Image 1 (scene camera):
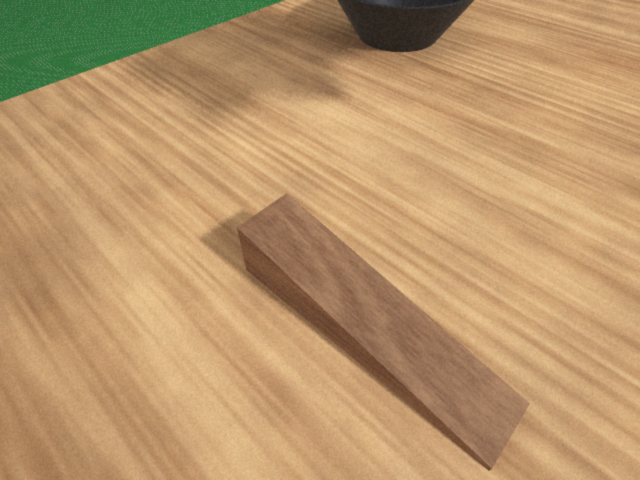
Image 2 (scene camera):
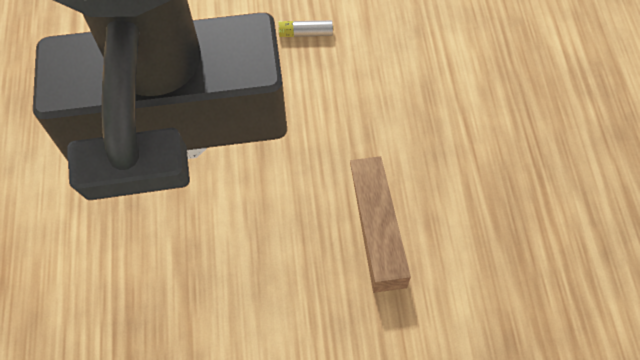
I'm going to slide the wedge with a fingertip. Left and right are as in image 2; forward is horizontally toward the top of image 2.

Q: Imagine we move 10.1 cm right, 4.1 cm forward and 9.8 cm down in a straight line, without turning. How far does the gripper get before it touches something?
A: All the way
